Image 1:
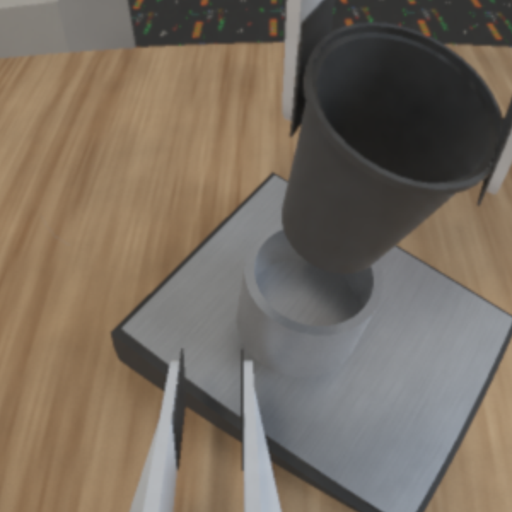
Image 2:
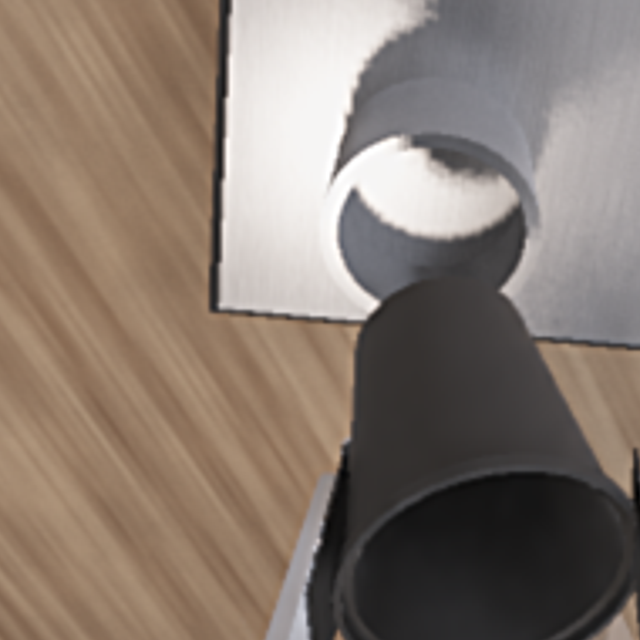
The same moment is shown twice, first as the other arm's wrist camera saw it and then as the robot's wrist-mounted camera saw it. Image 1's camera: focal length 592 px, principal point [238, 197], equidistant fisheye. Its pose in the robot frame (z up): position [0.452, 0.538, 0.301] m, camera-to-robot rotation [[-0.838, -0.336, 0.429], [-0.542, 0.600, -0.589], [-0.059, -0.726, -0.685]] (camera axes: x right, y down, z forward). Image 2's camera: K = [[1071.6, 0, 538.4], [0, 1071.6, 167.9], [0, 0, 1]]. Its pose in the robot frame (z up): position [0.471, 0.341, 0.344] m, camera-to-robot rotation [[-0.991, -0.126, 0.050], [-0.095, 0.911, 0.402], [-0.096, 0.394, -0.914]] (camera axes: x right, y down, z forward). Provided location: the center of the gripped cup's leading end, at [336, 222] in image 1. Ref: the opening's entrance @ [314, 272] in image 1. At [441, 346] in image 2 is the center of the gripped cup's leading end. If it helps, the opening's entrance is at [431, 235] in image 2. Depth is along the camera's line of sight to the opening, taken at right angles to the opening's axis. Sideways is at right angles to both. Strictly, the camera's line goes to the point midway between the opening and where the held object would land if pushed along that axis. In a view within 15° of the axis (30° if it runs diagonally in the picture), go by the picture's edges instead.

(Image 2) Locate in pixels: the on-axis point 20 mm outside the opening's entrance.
[430, 289]

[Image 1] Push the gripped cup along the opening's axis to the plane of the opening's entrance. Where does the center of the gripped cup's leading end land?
[314, 286]

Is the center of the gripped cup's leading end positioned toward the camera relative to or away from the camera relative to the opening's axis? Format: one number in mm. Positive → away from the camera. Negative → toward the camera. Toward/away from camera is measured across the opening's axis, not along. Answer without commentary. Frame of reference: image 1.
-4.9

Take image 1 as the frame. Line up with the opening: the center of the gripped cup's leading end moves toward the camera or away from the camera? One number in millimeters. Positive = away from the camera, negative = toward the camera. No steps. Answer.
4.9

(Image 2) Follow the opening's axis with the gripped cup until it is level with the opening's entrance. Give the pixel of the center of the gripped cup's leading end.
[442, 256]

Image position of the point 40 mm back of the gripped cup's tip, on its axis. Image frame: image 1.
[395, 124]

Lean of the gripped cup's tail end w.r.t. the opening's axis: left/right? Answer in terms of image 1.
right

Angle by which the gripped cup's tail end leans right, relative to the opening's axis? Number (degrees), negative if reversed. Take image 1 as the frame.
7.5

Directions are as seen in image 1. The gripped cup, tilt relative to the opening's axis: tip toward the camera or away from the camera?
away

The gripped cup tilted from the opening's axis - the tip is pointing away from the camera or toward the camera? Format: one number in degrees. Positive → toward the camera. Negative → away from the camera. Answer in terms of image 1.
-6.5

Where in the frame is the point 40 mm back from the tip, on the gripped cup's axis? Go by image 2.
[482, 532]
